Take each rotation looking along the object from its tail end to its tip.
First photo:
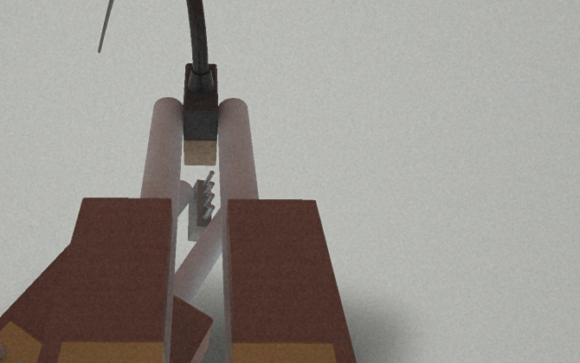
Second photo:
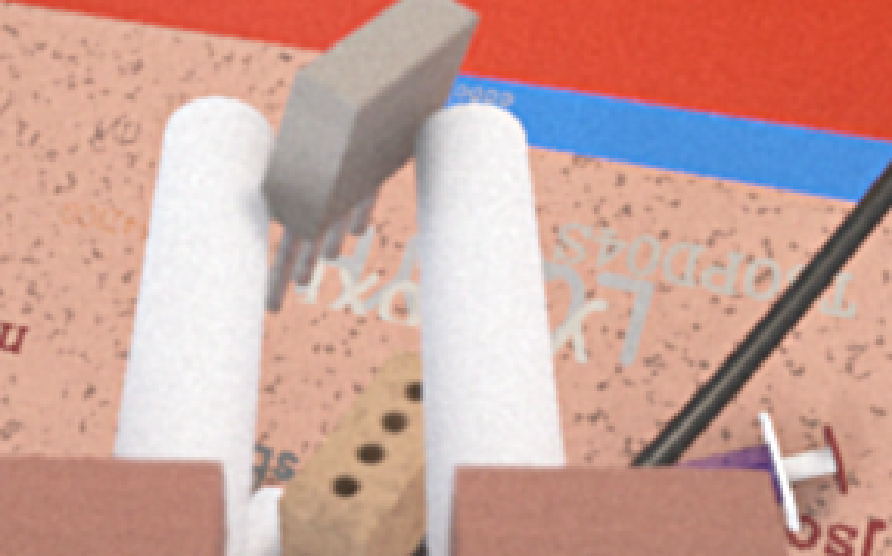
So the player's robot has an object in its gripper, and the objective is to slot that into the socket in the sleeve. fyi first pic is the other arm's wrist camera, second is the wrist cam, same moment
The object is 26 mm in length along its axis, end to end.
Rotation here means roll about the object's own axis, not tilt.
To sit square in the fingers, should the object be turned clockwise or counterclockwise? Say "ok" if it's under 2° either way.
counterclockwise
